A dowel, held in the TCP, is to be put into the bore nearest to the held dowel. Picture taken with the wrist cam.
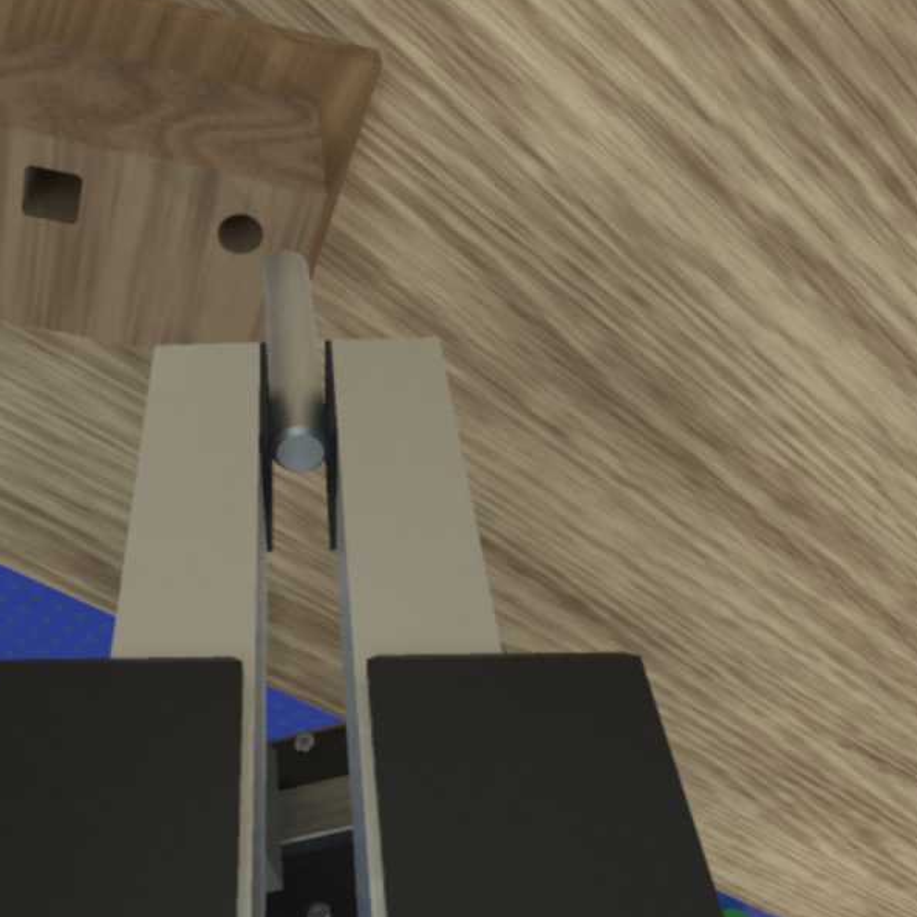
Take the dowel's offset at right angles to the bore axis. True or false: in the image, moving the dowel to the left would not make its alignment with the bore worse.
True
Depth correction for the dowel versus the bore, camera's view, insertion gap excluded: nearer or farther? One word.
nearer
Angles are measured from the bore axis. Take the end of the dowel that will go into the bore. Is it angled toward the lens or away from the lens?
Away from the lens
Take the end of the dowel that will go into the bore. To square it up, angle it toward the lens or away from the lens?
Toward the lens
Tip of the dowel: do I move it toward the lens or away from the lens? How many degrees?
Toward the lens, 5°
